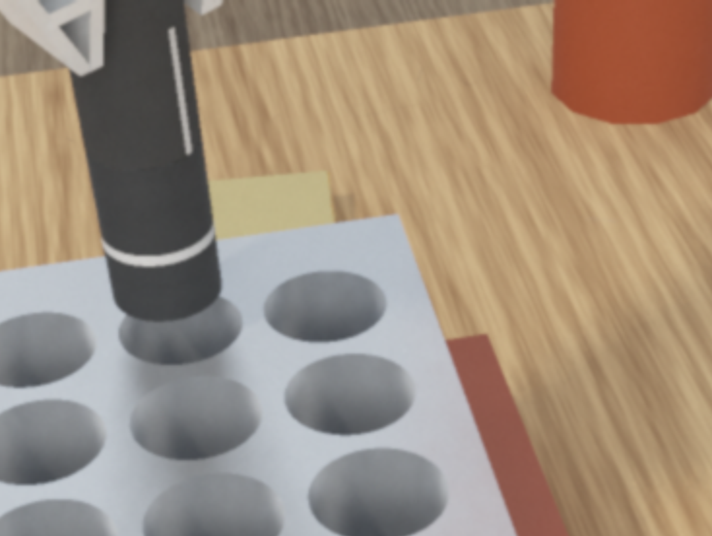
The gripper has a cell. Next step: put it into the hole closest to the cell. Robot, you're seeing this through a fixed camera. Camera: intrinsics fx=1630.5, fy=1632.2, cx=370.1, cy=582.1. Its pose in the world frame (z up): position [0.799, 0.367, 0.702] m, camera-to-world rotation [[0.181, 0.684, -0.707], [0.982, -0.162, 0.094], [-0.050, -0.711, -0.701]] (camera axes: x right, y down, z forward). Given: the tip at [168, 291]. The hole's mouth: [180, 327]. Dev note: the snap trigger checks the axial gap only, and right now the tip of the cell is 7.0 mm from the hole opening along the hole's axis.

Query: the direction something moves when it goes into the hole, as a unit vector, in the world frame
[0.00, 0.00, -1.00]
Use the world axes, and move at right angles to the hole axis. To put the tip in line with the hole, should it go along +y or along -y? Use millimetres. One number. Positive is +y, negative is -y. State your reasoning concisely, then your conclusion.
Move right ≈ 1.1 mm, along [0.00, 1.00, 0.00]
Move farther from the camera ≈ -0.6 mm, along [-1.00, 0.00, 0.00]
y: 1.1 × 1.0 + -0.6 × 0.0 = 1.1 mm
Final answer: 1.1
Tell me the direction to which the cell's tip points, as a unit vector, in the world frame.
[0.00, 0.00, -1.00]
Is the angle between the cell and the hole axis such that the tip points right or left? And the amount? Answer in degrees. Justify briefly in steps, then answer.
Tip at [168, 291]
30 mm back along its center line: [141, 127]
If it were straight, that would be at [141, 127]
The difference has a component of 0.1 px left
At about 6.54 px/mm, that's 0.1 / 6.54 = 0.0 mm
Its rear end leans asin(0.0 / 30) = 0° that way
Final answer: 0 degrees
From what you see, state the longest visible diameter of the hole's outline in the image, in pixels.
125 px
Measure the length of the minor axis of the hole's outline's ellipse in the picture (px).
72 px
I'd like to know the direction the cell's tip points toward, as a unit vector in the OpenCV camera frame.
[0.05, 0.71, 0.70]
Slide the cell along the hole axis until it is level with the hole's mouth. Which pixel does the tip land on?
[173, 326]
